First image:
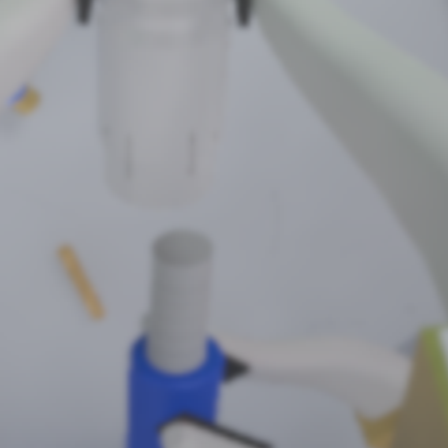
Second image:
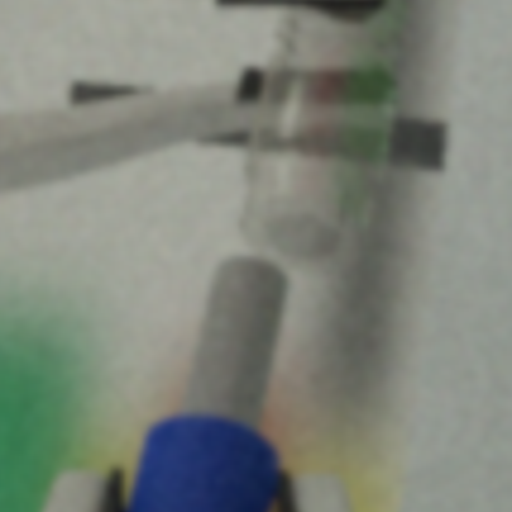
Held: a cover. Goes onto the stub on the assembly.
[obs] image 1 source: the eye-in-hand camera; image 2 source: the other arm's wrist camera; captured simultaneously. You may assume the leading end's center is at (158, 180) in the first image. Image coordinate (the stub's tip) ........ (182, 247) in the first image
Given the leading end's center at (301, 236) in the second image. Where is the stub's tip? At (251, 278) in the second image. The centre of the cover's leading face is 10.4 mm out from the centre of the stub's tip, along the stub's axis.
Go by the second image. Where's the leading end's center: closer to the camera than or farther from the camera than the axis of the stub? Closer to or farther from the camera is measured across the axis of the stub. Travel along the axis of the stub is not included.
Farther
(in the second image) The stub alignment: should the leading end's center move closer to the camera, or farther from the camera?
Closer
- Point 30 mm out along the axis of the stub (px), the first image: (191, 88)
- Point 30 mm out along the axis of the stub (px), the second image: (288, 109)
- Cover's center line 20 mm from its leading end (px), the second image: (322, 128)
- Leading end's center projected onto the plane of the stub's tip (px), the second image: (289, 299)
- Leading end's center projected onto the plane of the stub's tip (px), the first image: (156, 230)
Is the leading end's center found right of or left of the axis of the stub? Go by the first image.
Left
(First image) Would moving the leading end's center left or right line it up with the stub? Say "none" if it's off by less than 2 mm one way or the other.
Right
